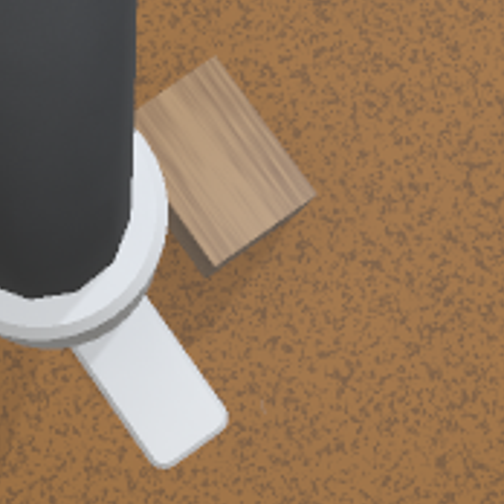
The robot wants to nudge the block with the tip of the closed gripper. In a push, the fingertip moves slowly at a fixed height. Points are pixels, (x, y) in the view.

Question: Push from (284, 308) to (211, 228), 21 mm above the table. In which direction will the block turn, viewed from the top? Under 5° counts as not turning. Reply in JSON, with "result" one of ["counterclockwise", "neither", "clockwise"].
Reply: {"result": "clockwise"}
